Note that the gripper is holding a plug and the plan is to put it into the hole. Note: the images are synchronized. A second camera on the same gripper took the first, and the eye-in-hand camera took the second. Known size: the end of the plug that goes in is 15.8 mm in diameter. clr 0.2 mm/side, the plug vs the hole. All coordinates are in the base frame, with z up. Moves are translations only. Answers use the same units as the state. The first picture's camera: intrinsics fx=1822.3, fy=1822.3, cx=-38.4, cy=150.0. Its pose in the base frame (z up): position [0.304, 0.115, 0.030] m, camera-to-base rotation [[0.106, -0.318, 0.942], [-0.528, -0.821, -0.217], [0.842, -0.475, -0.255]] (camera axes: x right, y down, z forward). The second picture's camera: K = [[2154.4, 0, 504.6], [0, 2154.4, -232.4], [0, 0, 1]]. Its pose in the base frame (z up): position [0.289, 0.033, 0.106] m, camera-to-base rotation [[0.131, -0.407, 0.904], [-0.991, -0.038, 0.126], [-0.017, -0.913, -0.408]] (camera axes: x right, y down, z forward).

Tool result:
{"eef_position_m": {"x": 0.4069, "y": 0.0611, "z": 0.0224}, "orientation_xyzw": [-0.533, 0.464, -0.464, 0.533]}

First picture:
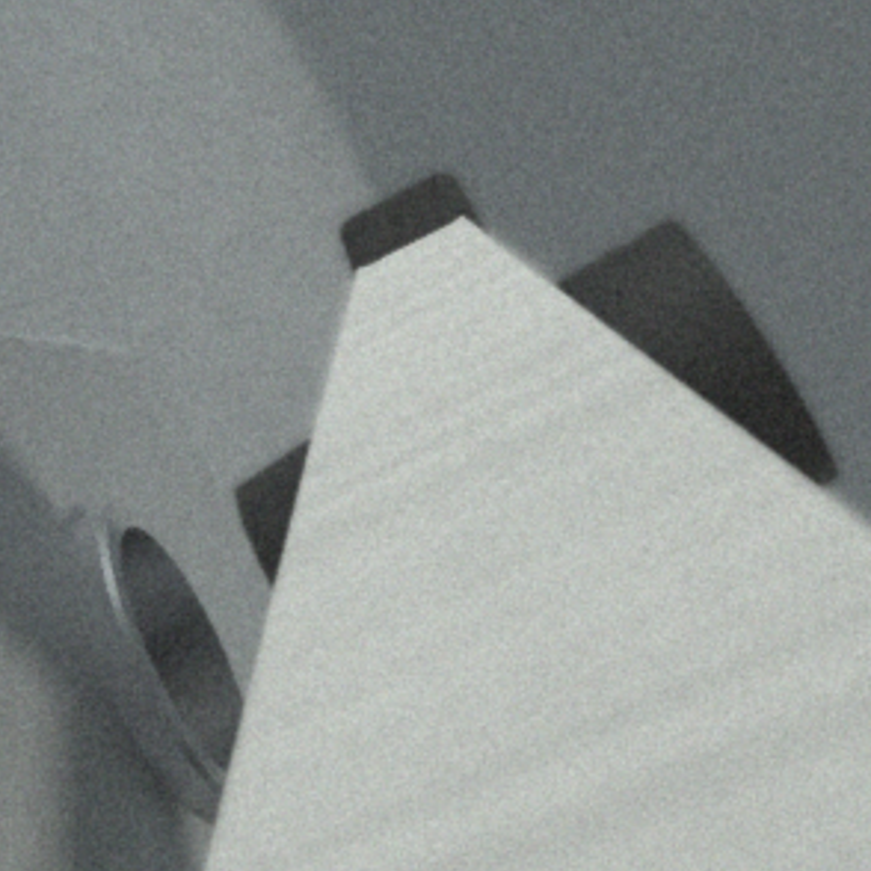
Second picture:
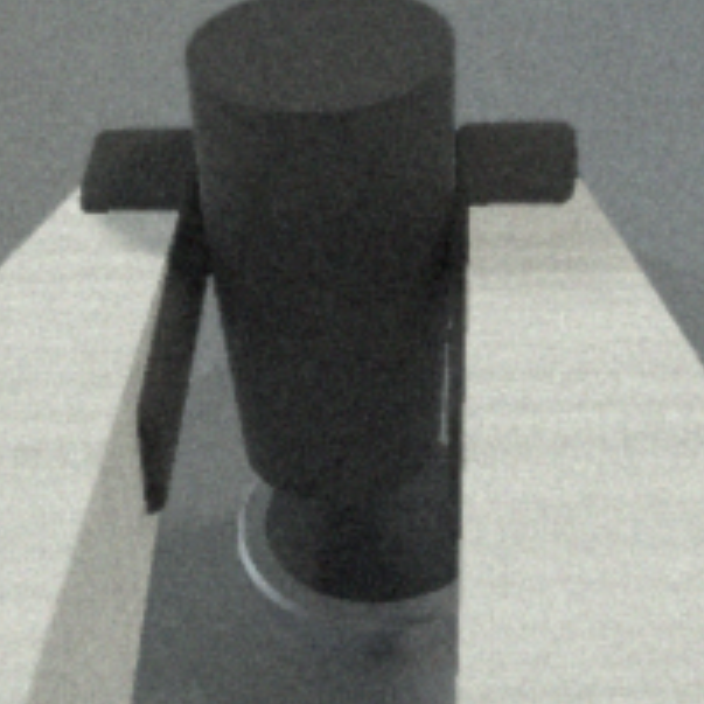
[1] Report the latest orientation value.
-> [-0.533, 0.464, -0.464, 0.533]
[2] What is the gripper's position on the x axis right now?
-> 0.4069 m
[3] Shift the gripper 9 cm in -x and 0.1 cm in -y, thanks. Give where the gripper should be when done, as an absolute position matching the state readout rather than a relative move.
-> {"x": 0.3169, "y": 0.0601, "z": 0.0224}
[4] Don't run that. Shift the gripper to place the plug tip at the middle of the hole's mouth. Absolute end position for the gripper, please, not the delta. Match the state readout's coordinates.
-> {"x": 0.4087, "y": 0.0591, "z": 0.0143}
